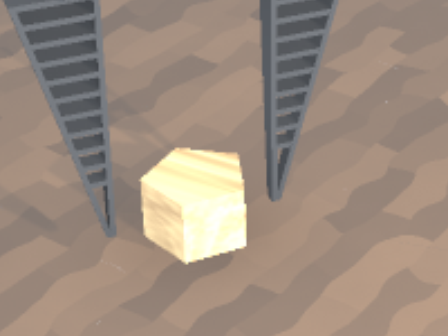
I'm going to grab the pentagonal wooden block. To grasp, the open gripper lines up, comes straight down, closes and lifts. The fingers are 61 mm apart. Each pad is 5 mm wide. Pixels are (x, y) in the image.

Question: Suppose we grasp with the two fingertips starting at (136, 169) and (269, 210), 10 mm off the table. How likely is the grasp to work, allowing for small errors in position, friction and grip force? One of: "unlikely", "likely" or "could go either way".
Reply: could go either way
